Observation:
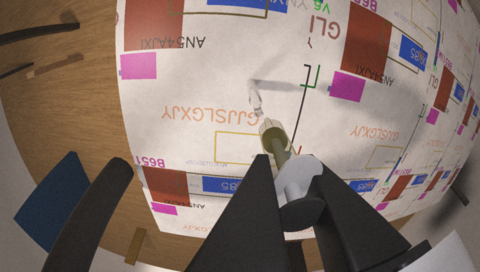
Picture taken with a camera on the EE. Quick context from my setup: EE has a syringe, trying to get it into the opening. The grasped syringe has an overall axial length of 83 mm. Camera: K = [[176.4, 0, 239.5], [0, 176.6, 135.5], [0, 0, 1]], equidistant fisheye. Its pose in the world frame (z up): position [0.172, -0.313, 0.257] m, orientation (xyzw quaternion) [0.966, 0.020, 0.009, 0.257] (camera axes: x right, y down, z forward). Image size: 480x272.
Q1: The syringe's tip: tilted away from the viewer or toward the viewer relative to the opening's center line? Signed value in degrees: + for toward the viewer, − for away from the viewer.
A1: -1

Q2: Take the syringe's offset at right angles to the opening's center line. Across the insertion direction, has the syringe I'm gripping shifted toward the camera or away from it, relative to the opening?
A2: It has shifted toward the camera.

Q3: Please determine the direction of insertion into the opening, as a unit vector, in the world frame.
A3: [0.00, 0.00, -1.00]

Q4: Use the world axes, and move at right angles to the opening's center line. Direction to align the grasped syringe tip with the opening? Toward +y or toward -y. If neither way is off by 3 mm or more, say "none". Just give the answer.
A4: -y

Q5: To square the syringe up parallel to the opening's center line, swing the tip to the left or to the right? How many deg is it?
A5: Right, 1 deg

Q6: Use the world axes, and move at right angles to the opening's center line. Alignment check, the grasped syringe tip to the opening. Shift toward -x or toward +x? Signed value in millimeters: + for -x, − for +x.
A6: 3.0

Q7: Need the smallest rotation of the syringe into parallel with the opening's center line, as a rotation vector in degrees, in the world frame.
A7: [1, -1, 0]
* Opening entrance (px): [258, 114]
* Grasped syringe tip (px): [266, 120]
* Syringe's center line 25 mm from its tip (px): [273, 136]
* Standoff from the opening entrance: 24.7 mm
